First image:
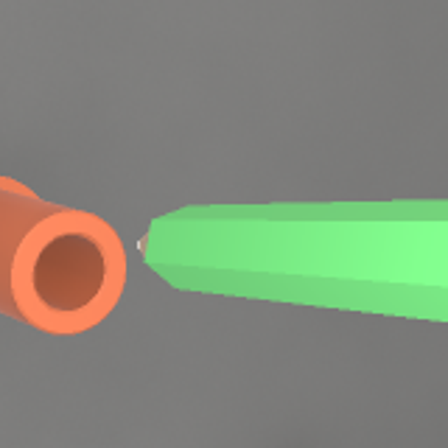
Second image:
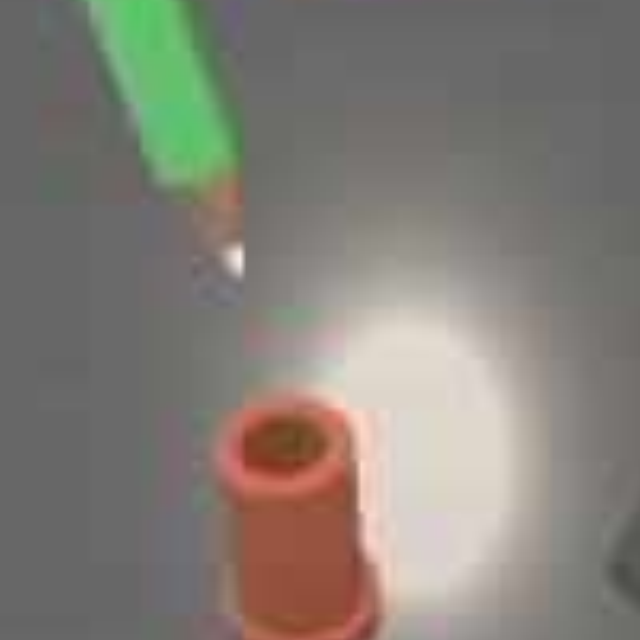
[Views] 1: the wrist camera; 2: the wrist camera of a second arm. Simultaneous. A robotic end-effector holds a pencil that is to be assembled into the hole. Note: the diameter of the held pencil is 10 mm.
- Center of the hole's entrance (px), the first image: [71, 273]
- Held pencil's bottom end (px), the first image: [140, 245]
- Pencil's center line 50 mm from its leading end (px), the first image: [305, 253]
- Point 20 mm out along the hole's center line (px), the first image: [142, 298]
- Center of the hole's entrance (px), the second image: [282, 443]
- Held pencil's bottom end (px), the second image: [240, 272]
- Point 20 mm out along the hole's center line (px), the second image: [267, 321]
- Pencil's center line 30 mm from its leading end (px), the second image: [151, 43]
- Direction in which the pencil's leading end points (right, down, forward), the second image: [0.23, 0.72, 0.66]
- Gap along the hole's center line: 22 mm
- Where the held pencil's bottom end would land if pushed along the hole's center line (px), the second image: [258, 406]
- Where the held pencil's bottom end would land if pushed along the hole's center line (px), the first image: [62, 222]
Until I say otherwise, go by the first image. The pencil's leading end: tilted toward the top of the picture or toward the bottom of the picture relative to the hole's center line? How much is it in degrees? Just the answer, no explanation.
Down, 4°
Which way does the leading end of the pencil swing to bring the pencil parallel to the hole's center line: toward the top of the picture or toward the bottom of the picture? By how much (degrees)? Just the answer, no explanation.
Up, 4°
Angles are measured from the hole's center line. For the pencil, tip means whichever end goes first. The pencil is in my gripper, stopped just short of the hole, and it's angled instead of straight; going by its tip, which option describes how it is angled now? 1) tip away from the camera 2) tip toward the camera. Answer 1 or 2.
1
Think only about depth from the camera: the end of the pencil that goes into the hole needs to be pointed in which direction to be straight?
Toward the camera
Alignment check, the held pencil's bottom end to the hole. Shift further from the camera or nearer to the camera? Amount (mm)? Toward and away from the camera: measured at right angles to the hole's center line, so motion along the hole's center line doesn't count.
Further, 4 mm
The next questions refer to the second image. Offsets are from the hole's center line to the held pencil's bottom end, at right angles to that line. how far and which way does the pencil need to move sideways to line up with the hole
2 mm right
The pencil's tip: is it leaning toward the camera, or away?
toward
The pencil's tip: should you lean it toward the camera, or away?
away
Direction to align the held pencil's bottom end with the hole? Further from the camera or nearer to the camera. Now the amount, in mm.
Nearer, 7 mm
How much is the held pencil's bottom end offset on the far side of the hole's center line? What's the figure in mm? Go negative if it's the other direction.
+7
